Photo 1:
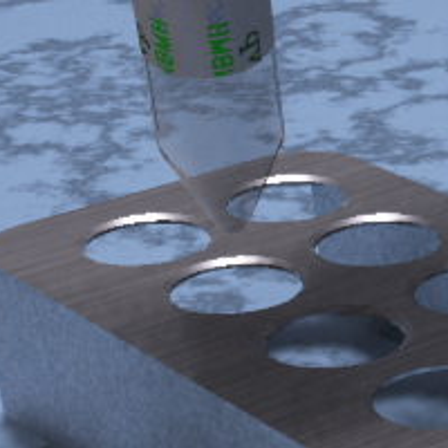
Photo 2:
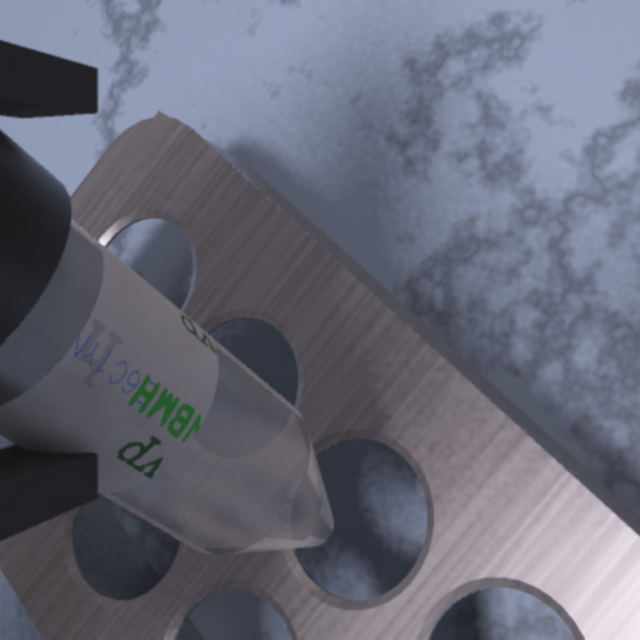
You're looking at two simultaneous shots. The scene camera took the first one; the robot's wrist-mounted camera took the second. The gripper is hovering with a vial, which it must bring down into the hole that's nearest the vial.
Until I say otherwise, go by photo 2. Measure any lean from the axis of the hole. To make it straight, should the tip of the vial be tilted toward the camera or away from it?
The tip should be tilted 6° away from the camera.
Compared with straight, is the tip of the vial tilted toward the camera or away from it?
The tip is tilted 6° toward the camera.
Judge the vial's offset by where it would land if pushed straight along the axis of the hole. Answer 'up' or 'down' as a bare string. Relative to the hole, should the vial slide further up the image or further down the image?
up
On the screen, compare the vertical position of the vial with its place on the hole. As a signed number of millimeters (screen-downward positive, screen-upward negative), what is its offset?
+1.9 mm
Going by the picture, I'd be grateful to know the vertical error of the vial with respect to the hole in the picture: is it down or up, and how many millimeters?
Down, 1.9 mm
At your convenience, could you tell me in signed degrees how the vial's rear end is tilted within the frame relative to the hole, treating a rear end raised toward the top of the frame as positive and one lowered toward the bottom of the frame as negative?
+19°
